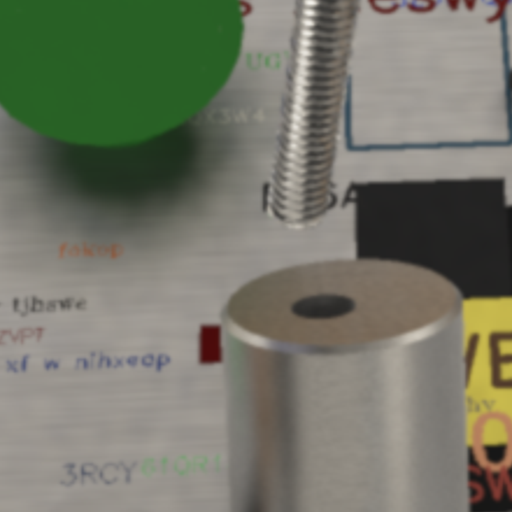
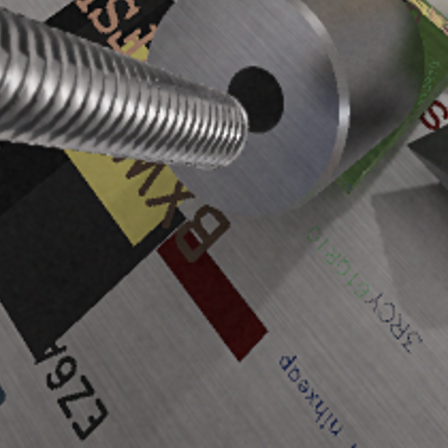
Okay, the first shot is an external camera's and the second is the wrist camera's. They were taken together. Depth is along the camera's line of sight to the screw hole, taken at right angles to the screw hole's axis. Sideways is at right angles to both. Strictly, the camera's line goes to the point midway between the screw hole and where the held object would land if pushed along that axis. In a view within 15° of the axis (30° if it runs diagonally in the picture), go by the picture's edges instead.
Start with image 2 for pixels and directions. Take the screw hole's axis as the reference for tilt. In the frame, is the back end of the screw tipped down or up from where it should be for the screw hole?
up

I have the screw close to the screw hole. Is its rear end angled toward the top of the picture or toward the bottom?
Top

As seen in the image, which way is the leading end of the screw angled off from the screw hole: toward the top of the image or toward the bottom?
bottom

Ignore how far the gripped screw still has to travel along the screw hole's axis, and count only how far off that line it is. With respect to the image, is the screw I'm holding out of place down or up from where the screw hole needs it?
down

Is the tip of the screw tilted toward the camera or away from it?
away

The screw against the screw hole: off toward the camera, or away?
toward the camera
